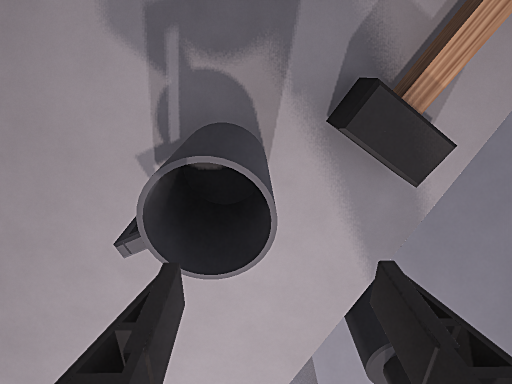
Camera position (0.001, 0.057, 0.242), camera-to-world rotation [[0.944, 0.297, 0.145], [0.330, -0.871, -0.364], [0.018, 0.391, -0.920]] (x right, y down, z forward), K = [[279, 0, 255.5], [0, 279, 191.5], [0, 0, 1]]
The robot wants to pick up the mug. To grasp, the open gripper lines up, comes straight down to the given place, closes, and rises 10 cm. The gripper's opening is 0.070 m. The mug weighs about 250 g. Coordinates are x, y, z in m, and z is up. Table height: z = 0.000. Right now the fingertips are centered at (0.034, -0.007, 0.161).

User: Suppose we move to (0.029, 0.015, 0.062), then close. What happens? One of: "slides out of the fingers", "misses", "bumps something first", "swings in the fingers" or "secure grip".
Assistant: bumps something first

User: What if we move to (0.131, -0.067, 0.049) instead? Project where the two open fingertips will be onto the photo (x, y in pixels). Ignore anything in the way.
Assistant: (306, 274) and (386, 273)

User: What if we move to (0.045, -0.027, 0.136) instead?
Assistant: (208, 284) and (353, 282)
